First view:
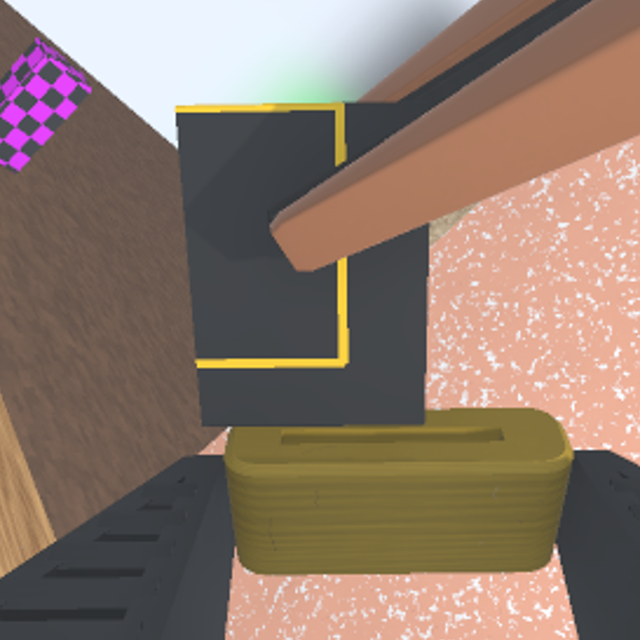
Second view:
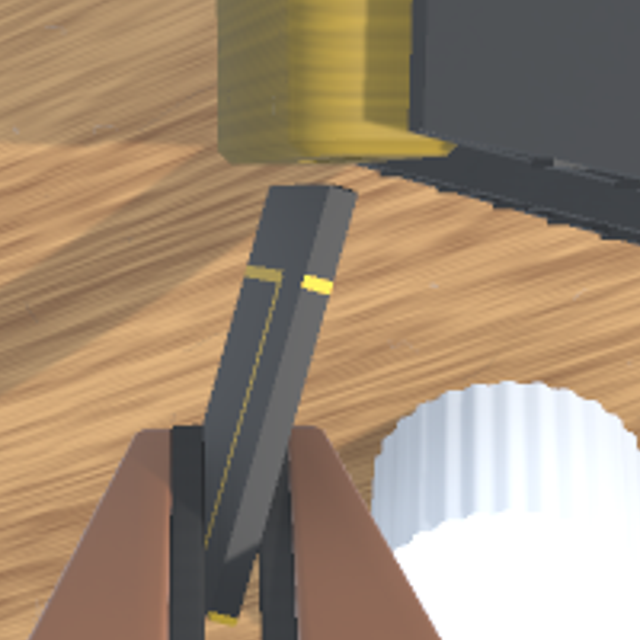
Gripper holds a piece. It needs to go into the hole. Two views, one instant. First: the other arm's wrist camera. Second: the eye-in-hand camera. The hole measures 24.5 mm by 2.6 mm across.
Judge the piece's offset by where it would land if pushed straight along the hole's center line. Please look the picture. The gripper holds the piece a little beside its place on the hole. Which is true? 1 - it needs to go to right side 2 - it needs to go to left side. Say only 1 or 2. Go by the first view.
1
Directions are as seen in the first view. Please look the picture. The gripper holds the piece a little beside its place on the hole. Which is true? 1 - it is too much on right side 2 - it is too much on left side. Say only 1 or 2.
2
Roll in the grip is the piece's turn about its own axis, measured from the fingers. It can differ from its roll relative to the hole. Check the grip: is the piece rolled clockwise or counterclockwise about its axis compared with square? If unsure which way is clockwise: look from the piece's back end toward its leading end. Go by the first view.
clockwise
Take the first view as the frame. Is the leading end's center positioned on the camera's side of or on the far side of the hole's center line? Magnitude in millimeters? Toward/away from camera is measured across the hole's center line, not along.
0 mm
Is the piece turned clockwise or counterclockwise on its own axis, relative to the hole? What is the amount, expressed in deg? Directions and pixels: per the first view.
1° clockwise
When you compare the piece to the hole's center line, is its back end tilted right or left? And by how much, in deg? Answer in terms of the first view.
0°
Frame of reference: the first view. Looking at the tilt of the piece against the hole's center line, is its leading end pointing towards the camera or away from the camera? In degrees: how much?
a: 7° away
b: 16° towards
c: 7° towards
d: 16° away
b
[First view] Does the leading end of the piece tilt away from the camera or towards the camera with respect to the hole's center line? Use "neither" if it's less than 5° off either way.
towards
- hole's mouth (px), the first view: (391, 435)
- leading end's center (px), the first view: (313, 423)
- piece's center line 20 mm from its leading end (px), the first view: (307, 234)
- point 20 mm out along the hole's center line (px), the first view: (397, 266)
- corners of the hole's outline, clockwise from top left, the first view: (281, 429), (501, 427), (504, 441), (280, 443)
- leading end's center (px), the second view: (311, 187)
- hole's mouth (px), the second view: (330, 160)
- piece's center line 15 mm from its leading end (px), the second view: (257, 380)
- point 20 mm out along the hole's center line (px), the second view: (333, 439)
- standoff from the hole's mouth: 2 mm
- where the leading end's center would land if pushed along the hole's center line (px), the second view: (311, 162)
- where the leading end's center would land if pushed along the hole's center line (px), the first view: (314, 437)
